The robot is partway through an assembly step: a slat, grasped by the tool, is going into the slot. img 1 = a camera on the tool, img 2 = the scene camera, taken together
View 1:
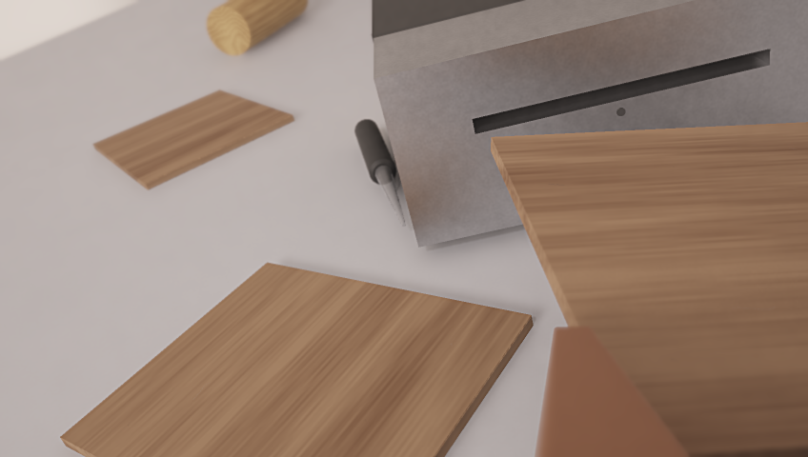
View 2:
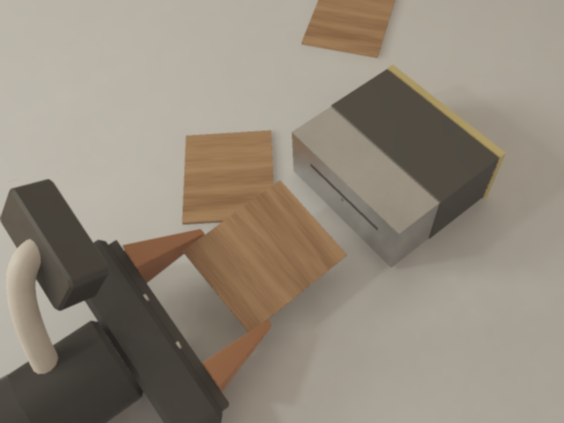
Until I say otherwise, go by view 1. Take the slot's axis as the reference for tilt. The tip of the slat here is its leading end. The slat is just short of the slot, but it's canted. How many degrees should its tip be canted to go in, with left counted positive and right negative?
-2°

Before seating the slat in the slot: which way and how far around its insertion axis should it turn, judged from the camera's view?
counterclockwise 12°

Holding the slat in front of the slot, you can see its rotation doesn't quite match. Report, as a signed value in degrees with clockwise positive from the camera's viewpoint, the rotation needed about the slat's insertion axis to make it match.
-12 degrees
